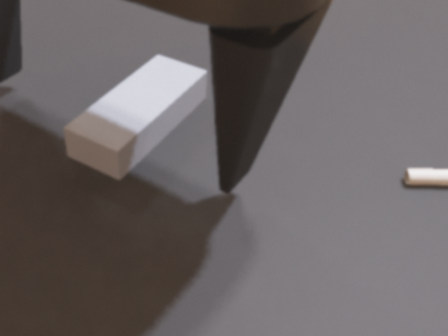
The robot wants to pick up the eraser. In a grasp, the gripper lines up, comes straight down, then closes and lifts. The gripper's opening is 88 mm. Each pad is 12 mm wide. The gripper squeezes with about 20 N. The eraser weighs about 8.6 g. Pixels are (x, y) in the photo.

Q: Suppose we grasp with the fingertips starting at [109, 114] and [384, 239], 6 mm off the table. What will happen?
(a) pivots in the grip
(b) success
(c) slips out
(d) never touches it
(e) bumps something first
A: e
